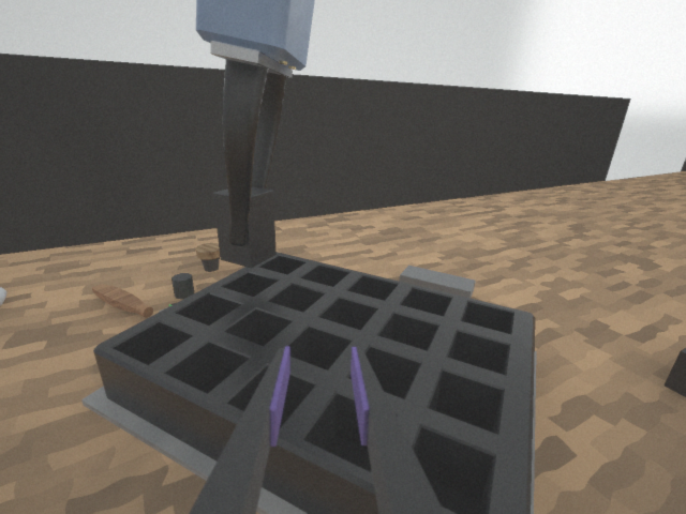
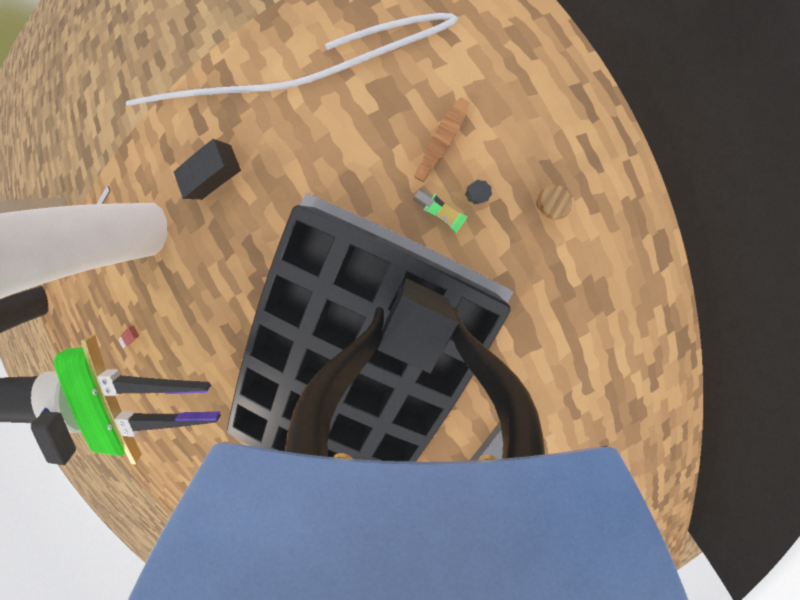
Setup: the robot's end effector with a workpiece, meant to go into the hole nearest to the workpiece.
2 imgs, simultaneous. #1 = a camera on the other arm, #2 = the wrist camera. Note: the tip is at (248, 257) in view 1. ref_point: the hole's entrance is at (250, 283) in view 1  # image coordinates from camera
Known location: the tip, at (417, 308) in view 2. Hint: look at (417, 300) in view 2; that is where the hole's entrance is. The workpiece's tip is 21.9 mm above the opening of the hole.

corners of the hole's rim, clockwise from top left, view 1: (221, 286), (248, 271), (278, 279), (253, 296)
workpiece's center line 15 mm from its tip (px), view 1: (247, 239)
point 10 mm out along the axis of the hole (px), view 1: (249, 271)
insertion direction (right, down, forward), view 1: [-0.03, 0.92, 0.39]
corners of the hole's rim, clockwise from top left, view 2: (406, 271), (446, 290), (427, 328), (387, 310)
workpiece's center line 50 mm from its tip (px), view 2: (417, 336)
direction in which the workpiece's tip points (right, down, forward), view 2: [0.05, -0.23, 0.97]
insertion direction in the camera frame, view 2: [0.05, -0.23, 0.97]
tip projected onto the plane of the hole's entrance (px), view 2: (417, 300)
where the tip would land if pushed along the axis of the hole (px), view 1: (250, 283)
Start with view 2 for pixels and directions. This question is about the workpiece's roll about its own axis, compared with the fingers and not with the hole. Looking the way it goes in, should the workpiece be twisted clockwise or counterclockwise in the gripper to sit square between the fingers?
It should be twisted counterclockwise in the gripper.
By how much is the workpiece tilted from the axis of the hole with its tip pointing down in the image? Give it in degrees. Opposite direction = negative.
0
